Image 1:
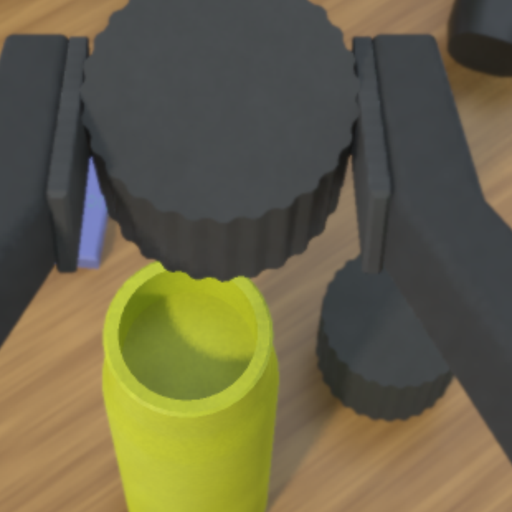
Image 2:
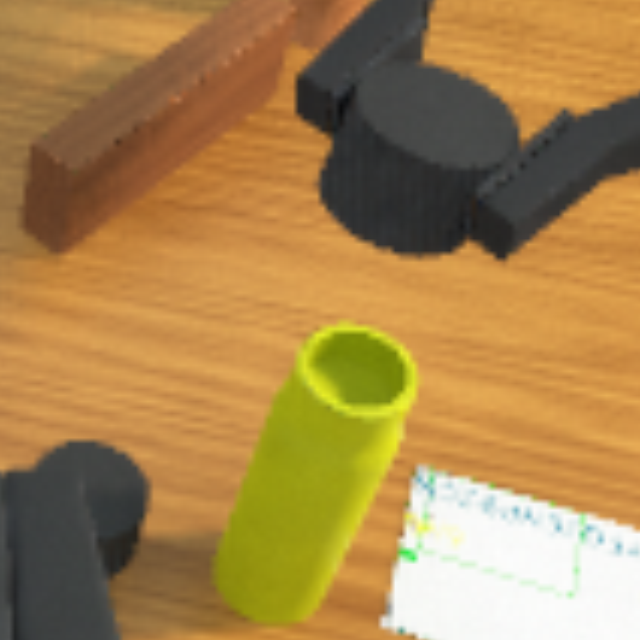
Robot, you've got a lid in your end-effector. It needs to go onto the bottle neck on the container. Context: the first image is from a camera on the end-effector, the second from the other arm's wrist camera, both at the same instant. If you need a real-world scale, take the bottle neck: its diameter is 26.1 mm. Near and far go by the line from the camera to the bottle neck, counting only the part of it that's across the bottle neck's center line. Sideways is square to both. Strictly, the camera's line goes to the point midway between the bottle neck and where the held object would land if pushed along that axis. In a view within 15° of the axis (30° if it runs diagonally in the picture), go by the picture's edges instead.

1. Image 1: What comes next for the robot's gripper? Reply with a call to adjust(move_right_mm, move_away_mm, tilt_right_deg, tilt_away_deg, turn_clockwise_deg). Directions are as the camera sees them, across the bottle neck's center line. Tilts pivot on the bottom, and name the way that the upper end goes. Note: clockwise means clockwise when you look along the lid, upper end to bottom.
adjust(-5.2, -2.9, 1, 7, 0)
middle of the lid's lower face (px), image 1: (221, 160)
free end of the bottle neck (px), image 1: (188, 331)
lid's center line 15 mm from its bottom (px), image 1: (220, 111)
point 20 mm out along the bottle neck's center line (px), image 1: (185, 277)
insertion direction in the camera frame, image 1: [-0.01, 0.58, 0.82]
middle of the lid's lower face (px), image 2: (395, 202)
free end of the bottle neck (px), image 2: (358, 368)
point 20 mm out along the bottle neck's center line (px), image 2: (384, 307)
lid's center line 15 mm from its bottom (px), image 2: (425, 140)
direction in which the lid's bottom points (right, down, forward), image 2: [-0.14, 0.64, 0.75]
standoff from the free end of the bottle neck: 48 mm
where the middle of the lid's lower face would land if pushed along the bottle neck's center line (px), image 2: (331, 361)
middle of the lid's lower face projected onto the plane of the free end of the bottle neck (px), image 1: (221, 312)
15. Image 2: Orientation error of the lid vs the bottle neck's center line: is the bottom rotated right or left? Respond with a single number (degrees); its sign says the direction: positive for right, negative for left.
-3
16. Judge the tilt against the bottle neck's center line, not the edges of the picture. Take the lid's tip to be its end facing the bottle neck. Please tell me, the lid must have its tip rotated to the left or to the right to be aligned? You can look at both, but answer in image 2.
To the right.
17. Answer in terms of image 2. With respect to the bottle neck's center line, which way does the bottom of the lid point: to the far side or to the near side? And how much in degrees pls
7 degrees to the near side
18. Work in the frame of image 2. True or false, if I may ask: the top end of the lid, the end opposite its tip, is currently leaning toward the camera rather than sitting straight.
False
